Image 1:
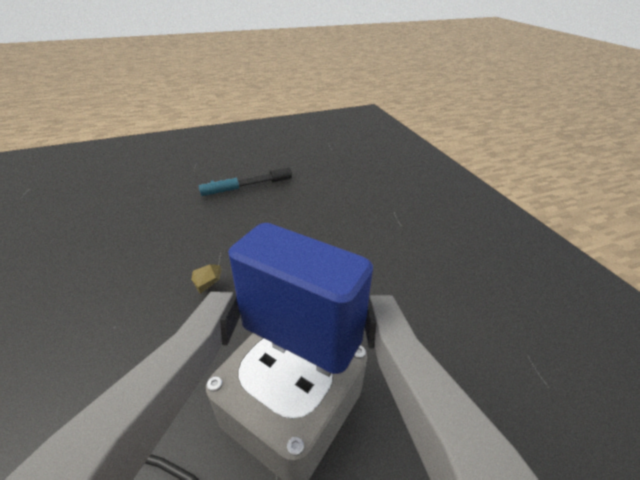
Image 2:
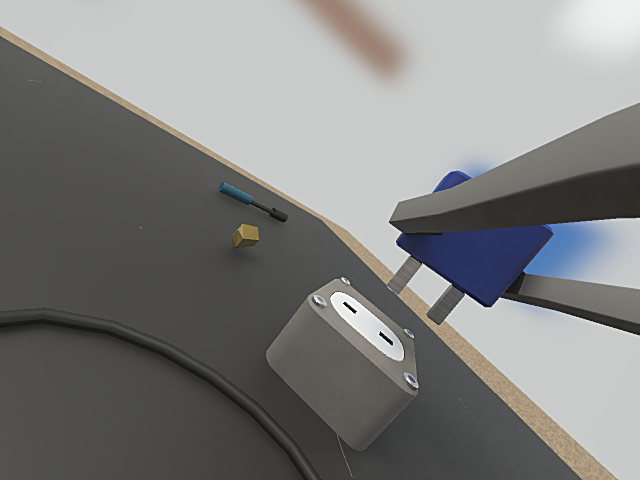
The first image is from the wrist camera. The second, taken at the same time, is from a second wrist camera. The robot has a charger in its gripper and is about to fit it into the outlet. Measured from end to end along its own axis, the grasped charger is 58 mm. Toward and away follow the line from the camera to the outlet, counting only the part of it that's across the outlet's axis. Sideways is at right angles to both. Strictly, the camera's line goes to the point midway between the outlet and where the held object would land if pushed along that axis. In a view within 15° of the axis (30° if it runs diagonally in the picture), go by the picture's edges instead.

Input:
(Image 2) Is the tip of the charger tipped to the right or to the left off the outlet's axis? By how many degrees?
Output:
Right, 2 degrees

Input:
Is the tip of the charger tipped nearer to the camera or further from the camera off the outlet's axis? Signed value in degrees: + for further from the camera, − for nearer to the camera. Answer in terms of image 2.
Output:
-2

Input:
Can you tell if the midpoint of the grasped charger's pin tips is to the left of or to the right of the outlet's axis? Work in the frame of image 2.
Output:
Right

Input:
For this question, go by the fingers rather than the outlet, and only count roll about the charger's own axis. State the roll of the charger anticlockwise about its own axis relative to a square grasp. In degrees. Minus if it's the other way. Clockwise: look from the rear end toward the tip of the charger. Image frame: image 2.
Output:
-29

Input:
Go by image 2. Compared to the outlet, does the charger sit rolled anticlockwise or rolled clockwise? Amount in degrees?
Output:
Anticlockwise, 4 degrees

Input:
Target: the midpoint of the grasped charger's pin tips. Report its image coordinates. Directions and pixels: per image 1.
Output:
(302, 359)

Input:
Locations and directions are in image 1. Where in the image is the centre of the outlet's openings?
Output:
(285, 372)

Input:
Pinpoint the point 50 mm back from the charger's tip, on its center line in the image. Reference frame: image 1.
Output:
(299, 272)

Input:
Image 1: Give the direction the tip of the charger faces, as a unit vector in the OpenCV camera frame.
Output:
[-0.01, 0.79, 0.61]

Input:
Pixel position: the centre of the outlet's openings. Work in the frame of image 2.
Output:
(367, 322)

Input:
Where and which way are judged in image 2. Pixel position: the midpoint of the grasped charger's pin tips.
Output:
(411, 305)

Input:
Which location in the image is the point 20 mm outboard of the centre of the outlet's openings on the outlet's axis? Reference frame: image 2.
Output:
(393, 291)

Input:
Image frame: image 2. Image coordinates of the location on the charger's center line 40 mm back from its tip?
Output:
(468, 235)

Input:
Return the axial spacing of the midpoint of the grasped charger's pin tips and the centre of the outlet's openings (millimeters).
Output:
20 mm

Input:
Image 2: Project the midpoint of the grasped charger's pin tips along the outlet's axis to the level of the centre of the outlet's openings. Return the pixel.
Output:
(384, 336)

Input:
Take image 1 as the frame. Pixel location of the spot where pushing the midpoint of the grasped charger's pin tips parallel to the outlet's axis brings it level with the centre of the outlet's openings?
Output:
(302, 383)
